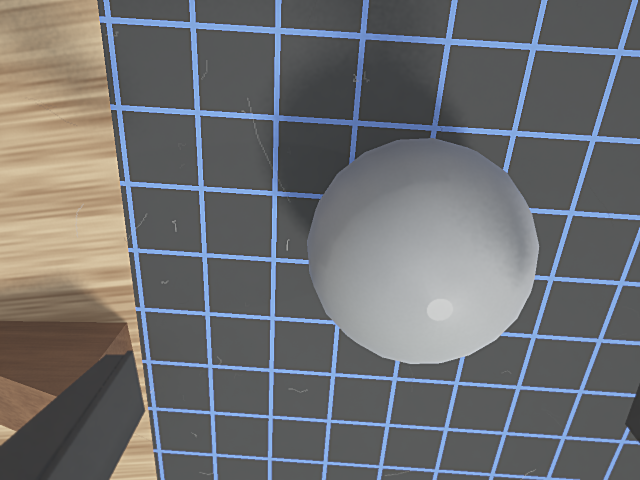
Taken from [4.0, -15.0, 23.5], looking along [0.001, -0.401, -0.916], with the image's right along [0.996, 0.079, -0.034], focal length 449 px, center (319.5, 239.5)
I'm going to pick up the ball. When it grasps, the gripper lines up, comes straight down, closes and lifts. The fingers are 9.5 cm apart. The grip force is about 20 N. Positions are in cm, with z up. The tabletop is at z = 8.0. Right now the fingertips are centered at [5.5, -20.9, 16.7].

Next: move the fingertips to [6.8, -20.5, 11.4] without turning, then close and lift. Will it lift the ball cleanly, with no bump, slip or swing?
Yes
